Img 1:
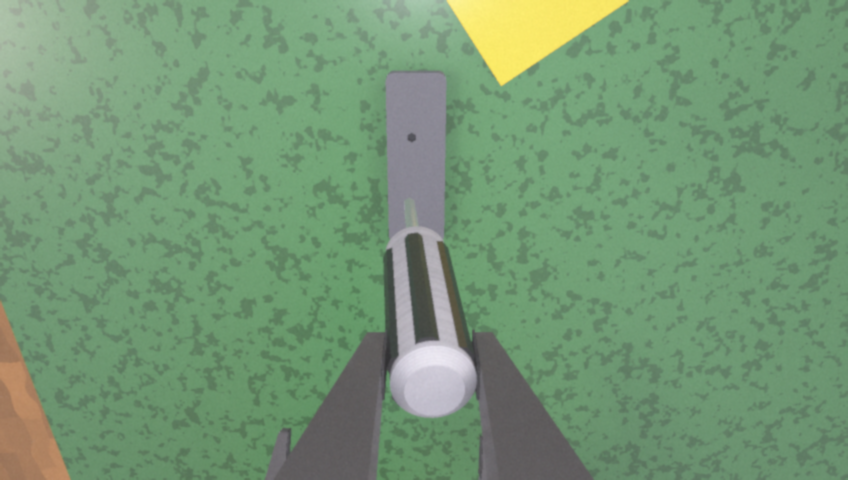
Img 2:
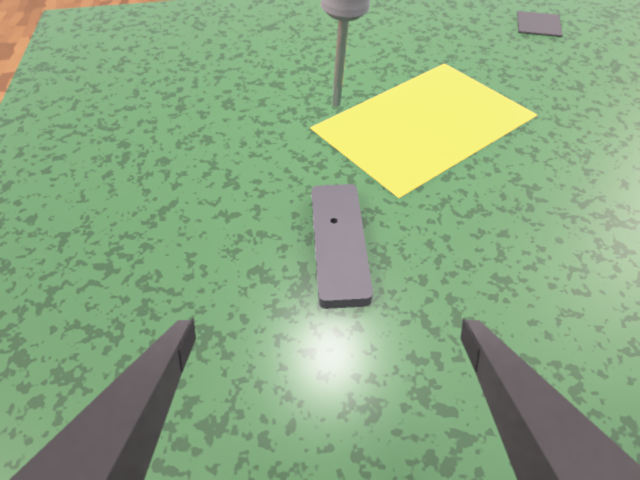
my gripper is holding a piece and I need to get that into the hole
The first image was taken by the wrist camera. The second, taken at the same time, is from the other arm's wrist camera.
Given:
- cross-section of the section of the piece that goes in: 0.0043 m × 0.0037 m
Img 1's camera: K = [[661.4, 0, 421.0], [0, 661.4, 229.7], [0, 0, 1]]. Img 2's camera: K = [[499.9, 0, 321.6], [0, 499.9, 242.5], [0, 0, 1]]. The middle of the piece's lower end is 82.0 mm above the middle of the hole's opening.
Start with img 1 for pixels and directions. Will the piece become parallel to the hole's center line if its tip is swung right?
Yes
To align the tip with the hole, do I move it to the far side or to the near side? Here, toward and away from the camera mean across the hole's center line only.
Near side
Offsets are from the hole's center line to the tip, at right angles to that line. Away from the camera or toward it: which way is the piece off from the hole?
away
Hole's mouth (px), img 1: x=411, y=137
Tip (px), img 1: x=409, y=202
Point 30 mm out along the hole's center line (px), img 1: x=410, y=155
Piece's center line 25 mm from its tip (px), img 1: x=412, y=228
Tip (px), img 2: x=336, y=104
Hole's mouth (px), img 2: x=334, y=220
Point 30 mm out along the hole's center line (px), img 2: x=334, y=183
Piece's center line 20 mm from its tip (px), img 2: x=339, y=65
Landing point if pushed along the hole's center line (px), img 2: x=334, y=224
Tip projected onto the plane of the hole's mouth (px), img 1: x=412, y=143
